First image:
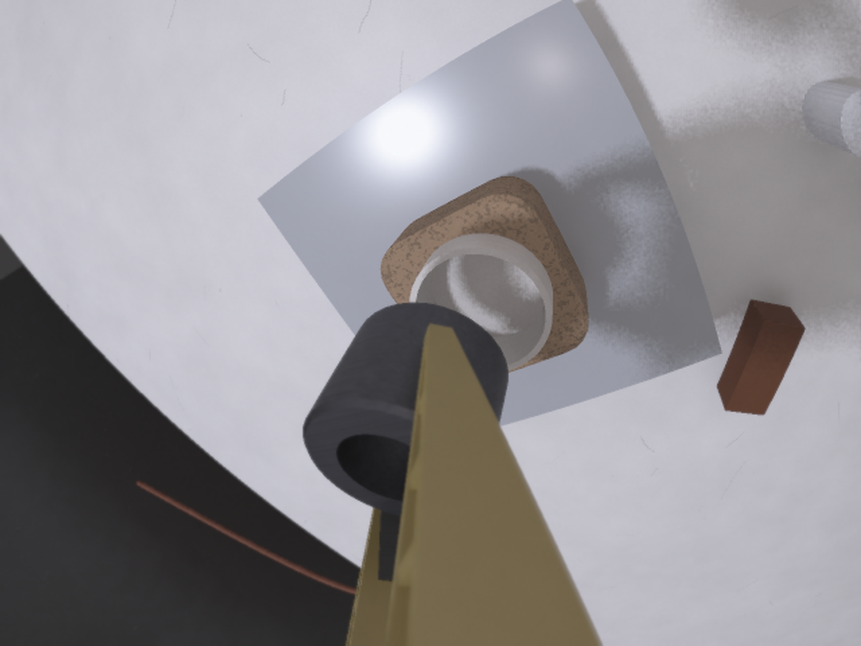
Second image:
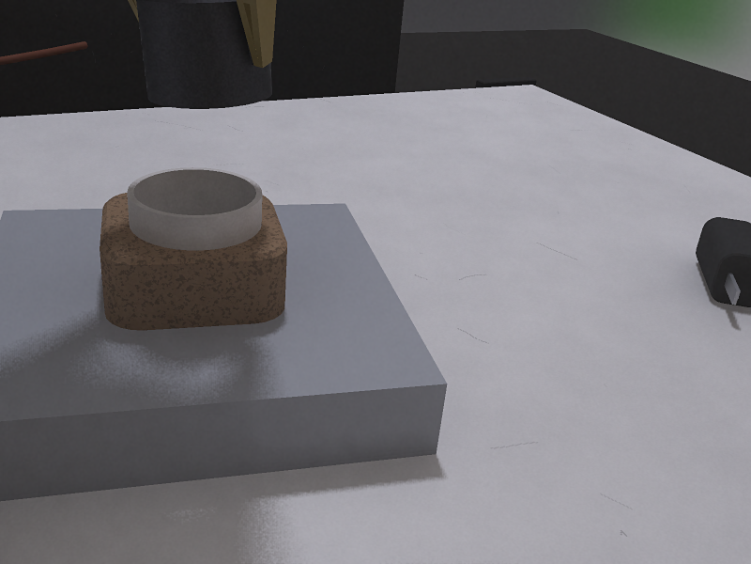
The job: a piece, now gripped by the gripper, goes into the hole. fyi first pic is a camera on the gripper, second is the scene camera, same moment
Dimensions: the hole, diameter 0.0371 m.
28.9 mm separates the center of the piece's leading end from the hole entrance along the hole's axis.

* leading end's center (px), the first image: (429, 368)
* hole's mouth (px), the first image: (479, 315)
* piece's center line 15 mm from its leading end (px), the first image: (410, 416)
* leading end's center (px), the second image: (210, 94)
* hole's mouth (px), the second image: (195, 190)
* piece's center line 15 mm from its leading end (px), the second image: (206, 42)
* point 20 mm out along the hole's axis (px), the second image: (194, 128)
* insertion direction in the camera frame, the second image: [-0.09, 0.88, 0.47]
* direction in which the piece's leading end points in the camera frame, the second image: [0.00, 0.90, 0.43]
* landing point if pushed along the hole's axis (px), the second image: (211, 184)
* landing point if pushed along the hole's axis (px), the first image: (454, 306)
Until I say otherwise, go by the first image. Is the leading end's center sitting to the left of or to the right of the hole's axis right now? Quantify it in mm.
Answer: left, 7.3 mm
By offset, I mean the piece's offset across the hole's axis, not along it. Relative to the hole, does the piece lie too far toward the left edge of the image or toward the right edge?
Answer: It lies too far toward the left edge.
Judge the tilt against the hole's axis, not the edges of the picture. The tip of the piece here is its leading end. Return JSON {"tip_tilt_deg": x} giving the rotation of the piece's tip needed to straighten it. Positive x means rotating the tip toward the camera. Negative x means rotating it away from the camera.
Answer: {"tip_tilt_deg": -5}
